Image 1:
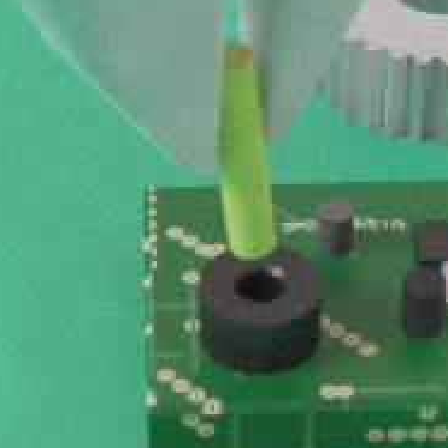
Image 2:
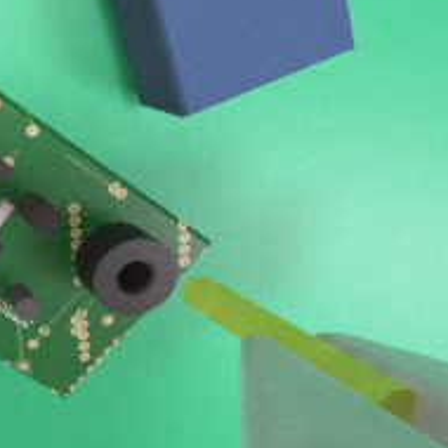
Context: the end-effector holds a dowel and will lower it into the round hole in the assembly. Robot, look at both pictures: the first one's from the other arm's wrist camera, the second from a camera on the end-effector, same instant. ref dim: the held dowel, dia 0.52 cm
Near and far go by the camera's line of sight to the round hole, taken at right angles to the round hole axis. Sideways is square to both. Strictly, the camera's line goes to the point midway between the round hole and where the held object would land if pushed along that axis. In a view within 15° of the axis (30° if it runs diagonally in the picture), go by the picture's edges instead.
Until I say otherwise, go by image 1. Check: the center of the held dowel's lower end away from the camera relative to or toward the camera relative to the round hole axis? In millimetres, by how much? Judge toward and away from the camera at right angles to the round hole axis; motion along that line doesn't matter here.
toward, 4.4 mm

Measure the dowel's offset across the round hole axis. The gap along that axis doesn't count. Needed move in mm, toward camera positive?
-4.4 mm

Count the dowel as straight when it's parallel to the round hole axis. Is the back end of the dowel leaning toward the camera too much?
Yes

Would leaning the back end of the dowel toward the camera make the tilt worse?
Yes

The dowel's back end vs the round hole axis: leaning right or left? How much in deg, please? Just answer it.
left, 6 degrees

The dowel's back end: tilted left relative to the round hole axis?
yes

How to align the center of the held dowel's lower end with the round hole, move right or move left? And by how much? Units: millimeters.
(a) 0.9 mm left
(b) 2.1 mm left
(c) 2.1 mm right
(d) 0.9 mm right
d
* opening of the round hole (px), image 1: (260, 283)
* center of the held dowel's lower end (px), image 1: (252, 242)
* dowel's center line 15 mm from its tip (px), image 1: (239, 145)
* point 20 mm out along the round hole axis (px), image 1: (262, 148)
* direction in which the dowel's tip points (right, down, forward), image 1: [0.11, 0.71, 0.70]
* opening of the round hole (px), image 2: (135, 278)
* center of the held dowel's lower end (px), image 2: (197, 290)
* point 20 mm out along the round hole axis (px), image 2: (213, 344)
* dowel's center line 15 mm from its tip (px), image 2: (287, 344)
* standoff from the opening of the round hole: 10.1 mm
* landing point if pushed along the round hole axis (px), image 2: (159, 262)
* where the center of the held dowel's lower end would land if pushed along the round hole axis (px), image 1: (252, 309)

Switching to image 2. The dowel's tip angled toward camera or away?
toward

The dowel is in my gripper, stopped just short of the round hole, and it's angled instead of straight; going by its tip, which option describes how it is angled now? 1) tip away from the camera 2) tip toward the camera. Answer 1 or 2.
2
